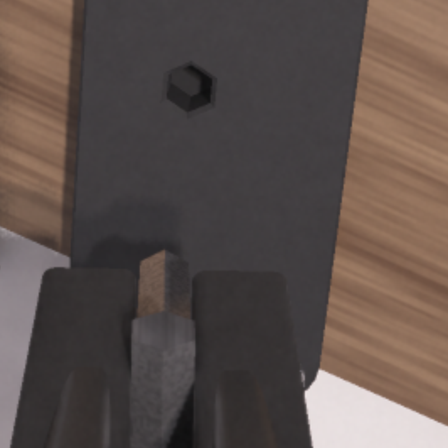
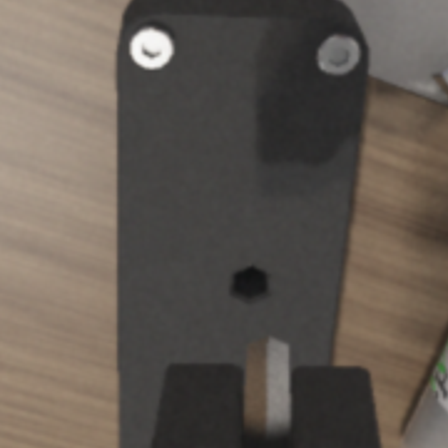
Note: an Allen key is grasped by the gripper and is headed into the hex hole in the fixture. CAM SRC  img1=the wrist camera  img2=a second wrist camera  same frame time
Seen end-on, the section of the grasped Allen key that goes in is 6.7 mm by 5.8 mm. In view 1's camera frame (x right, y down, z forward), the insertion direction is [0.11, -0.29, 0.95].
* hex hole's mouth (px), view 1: (189, 90)
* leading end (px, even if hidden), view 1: (164, 273)
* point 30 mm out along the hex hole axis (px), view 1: (170, 171)
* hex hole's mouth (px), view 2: (251, 284)
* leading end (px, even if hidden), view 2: (268, 352)
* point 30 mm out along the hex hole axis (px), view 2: (264, 399)
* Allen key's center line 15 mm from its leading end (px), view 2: (266, 427)
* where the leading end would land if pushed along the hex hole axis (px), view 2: (252, 229)
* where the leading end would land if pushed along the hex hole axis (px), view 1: (186, 165)

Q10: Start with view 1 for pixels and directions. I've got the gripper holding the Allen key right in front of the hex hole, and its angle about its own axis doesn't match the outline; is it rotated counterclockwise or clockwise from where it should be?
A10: It's rotated 3° counterclockwise from where it should be.

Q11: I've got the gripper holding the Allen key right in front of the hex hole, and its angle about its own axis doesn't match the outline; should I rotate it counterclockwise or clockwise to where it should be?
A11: Rotate it 3° clockwise.

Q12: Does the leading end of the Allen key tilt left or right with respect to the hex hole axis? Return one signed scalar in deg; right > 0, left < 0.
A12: -5

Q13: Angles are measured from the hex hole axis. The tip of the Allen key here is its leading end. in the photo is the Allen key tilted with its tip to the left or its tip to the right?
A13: left

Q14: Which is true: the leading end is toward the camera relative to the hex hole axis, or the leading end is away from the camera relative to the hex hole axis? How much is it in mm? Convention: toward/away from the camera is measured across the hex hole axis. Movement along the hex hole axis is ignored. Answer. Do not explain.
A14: away, 11.6 mm

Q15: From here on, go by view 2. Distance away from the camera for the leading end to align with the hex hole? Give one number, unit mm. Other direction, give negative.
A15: 11.7

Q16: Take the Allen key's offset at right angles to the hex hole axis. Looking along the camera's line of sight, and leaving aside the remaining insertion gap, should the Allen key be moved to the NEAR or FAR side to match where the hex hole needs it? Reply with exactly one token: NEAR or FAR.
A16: FAR
